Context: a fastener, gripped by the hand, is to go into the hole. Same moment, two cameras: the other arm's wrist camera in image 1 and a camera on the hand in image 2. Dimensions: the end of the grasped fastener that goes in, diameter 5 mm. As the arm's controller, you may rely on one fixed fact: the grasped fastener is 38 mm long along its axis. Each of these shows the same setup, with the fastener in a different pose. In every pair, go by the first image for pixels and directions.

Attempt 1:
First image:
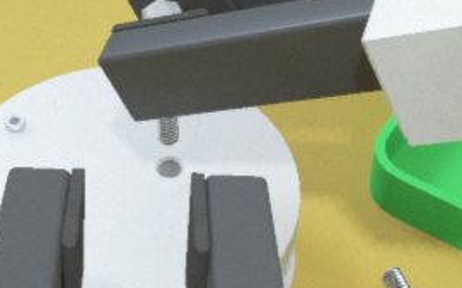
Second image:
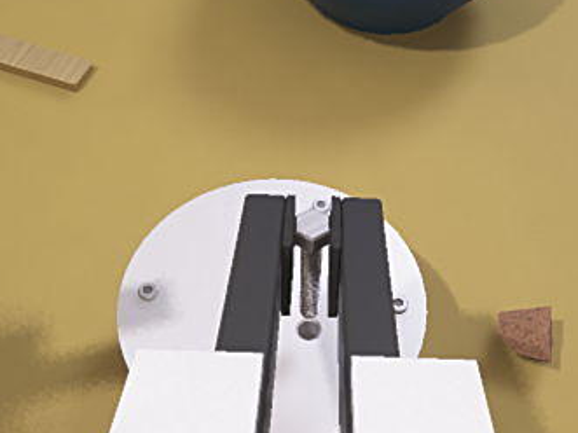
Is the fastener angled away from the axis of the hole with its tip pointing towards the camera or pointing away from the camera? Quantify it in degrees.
0°
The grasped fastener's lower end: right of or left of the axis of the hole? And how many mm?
0.0 mm
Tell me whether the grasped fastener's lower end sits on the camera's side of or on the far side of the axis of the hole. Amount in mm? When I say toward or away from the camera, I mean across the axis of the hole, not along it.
0.0 mm
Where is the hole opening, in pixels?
(169, 167)
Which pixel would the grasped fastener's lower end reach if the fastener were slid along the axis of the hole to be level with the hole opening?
(169, 167)

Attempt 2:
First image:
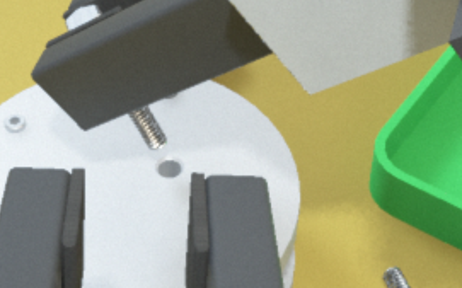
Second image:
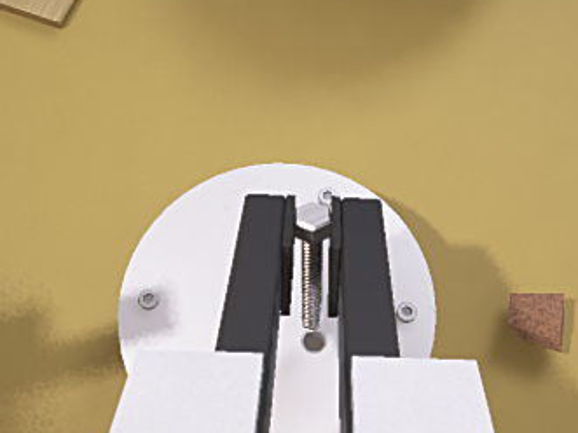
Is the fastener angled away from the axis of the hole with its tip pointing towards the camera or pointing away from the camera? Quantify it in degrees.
towards, 8°
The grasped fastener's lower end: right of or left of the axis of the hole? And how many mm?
left, 2.4 mm
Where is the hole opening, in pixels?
(169, 167)
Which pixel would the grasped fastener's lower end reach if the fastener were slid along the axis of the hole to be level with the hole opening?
(159, 167)
